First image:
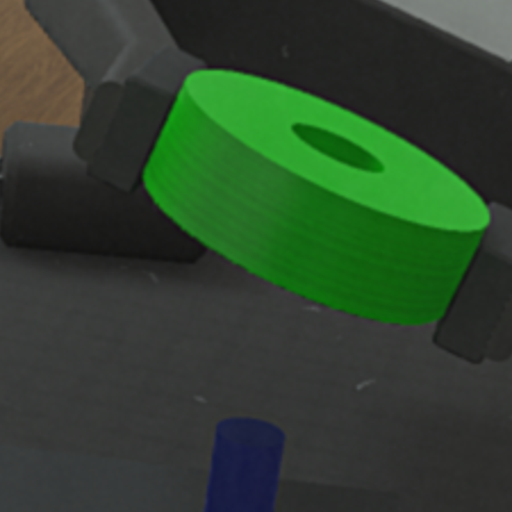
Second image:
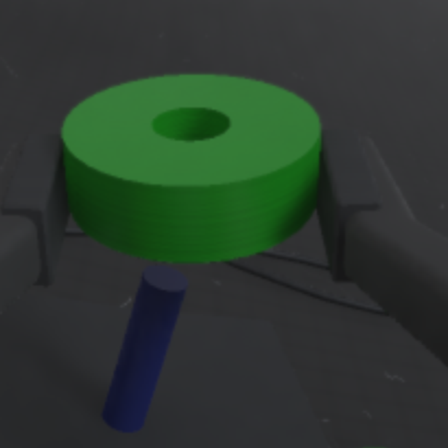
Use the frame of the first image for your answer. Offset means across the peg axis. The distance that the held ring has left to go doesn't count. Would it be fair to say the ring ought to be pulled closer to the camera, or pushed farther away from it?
pulled
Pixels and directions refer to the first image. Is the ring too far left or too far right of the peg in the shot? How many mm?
Right, 2 mm
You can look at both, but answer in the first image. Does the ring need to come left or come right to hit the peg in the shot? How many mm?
Left, 2 mm
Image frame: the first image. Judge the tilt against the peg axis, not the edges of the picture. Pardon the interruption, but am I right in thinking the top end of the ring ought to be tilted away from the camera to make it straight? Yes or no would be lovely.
No
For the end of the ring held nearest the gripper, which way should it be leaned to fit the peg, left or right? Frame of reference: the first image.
left
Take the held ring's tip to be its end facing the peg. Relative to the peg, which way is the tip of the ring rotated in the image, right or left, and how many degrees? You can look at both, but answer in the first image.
Left, 16 degrees
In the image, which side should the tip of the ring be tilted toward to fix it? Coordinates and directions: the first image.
Right
